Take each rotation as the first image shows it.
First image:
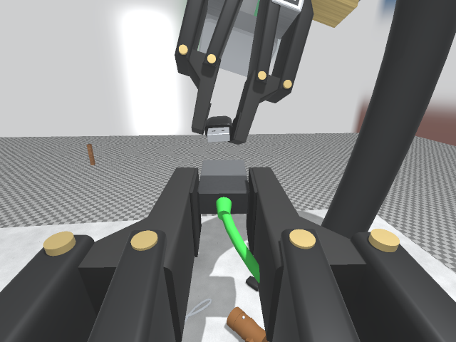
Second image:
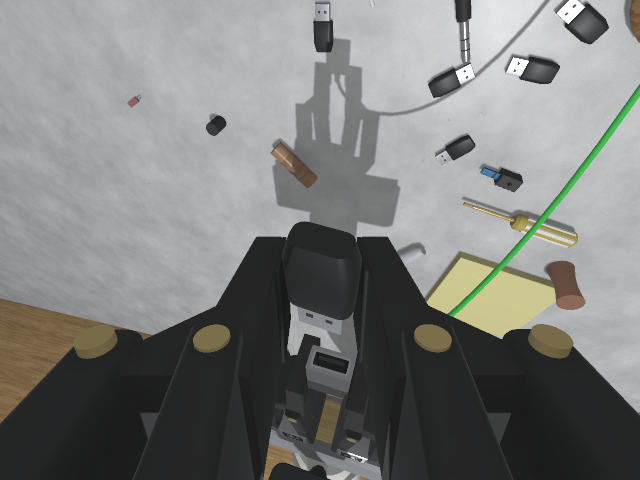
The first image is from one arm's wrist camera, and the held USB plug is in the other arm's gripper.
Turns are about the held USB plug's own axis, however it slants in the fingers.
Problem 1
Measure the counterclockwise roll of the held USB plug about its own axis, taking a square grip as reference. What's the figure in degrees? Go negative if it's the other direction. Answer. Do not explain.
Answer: 20
